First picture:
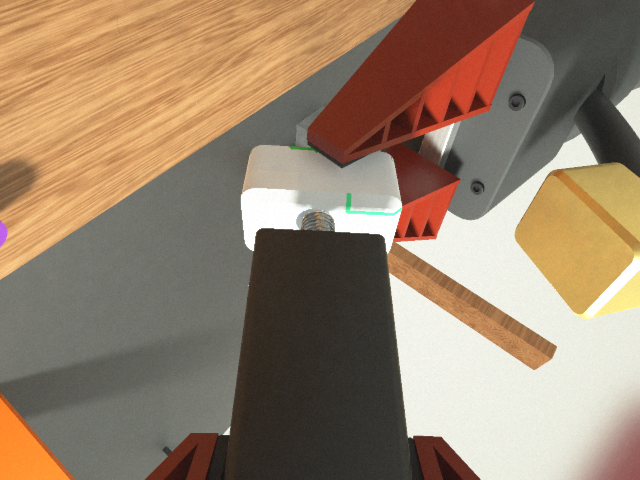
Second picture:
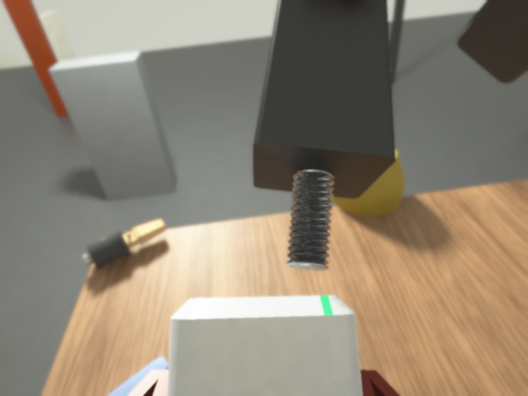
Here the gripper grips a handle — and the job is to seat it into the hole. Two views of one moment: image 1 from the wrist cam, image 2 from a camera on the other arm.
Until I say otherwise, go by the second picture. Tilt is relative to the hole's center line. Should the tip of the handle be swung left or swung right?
It should be swung right.
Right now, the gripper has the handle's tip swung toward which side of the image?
Left
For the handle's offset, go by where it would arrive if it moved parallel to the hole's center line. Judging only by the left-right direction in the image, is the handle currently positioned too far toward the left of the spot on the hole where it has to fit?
No
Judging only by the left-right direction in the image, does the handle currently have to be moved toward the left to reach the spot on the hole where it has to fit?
Yes
